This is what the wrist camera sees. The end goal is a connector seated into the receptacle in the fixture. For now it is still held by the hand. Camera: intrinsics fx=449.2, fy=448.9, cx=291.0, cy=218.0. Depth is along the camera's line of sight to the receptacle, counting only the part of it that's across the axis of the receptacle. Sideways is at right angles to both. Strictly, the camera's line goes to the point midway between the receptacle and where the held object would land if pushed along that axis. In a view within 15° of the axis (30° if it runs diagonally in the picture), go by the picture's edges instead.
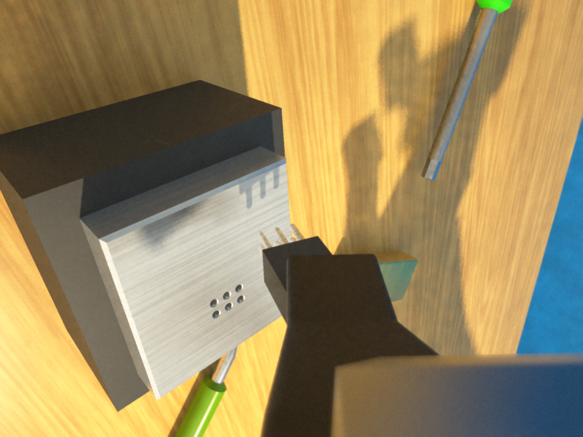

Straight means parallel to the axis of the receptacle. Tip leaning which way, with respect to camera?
Away from the camera.

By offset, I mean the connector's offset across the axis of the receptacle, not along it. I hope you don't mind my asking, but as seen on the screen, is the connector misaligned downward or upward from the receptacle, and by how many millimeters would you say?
Upward, 17.7 mm

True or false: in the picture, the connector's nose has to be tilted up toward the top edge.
False

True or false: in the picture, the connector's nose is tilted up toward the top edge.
True
